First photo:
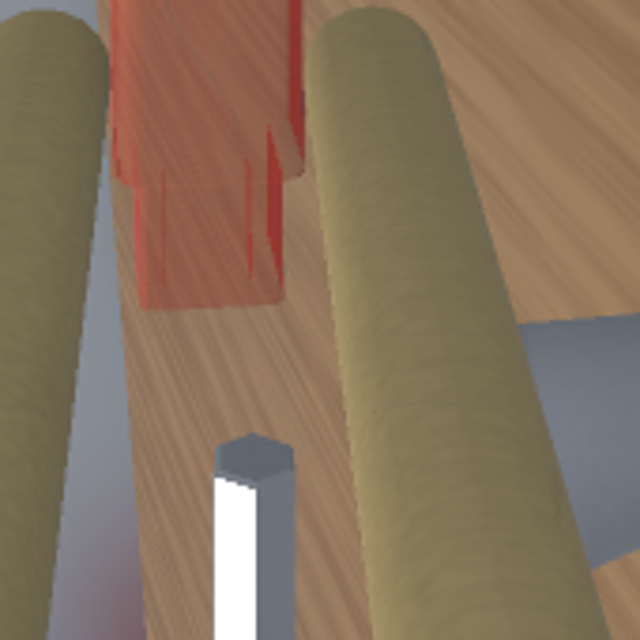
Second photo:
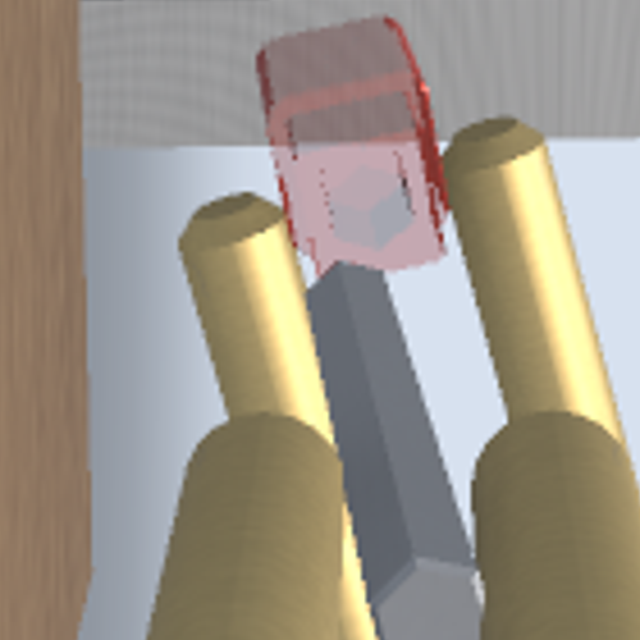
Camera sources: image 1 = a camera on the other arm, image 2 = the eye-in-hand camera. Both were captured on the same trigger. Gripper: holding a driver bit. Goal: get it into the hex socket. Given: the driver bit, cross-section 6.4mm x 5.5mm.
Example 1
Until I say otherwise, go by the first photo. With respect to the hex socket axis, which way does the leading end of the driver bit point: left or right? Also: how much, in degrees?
Right, 1°
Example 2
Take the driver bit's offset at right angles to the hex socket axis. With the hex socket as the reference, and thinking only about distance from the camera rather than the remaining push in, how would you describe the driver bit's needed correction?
Further from the camera
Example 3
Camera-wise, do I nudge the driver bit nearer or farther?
farther
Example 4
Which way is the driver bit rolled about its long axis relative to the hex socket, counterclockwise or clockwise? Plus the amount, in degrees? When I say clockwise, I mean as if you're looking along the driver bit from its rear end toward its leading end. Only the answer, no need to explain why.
Counterclockwise, 4°
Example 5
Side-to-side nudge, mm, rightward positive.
-3 mm
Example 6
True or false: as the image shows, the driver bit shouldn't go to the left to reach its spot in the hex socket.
False
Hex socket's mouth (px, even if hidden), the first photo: (206, 272)
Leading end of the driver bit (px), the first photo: (254, 456)
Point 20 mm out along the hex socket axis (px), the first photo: (210, 558)
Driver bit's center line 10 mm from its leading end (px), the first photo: (253, 592)
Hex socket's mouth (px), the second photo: (370, 208)
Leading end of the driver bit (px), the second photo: (348, 301)
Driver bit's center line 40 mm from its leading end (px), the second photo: (419, 572)
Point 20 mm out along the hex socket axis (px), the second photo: (402, 323)
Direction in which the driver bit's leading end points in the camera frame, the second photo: [-0.14, -0.12, 0.98]
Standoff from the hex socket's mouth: 12 mm
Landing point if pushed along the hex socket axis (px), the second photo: (333, 231)
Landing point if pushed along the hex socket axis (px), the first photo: (252, 278)
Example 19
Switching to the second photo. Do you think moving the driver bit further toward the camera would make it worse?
No
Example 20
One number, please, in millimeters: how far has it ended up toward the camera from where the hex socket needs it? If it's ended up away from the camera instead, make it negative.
-1 mm
